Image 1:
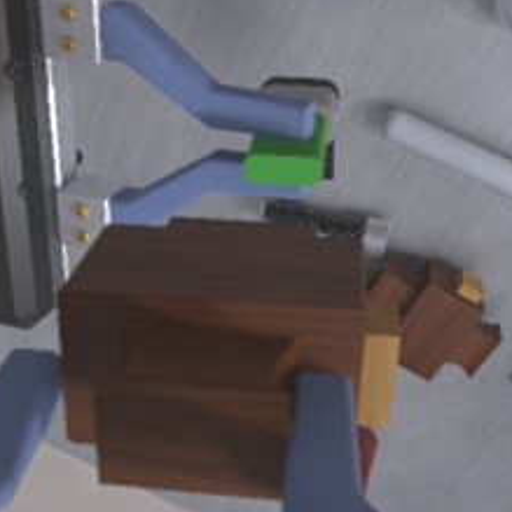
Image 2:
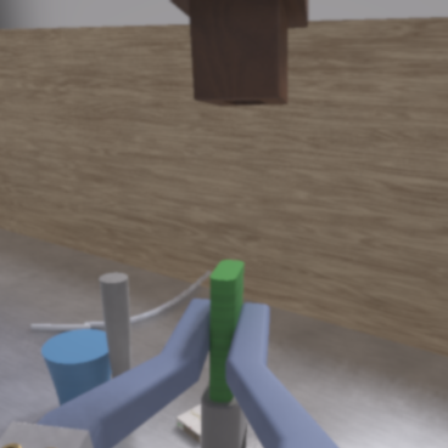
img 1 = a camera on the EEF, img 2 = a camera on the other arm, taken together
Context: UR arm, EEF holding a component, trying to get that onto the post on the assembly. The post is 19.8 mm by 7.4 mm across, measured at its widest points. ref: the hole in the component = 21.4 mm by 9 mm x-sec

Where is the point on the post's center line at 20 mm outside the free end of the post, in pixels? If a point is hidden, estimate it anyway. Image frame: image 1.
(276, 199)

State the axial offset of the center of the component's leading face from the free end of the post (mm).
45.3 mm

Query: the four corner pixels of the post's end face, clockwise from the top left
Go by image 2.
(222, 259), (245, 261), (234, 280), (207, 278)

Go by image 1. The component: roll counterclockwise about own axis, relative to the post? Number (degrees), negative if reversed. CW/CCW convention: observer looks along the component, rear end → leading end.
0

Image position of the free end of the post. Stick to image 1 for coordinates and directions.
(282, 170)

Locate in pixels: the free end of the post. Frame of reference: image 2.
(227, 269)

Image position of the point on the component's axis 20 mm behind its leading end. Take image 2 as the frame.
(243, 11)

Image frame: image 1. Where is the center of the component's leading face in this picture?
(241, 262)

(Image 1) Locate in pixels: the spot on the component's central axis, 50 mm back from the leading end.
(209, 375)

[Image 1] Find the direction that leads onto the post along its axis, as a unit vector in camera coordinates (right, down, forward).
[0.14, -0.50, 0.85]

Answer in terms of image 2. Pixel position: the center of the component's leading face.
(245, 102)

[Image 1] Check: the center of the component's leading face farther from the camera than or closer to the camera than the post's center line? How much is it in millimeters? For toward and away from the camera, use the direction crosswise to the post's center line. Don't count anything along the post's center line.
Farther, 5.6 mm

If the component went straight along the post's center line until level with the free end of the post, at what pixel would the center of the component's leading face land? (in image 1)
(262, 187)

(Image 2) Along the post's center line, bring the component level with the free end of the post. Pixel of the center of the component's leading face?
(241, 275)

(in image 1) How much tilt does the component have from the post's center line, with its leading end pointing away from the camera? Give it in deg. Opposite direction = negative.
3

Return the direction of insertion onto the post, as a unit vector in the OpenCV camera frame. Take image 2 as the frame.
[-0.04, 0.94, 0.34]

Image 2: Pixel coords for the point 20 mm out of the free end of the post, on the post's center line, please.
(229, 200)

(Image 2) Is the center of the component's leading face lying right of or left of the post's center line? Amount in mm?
Right, 3.8 mm

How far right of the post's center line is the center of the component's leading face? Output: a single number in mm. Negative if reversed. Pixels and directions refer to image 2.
3.8
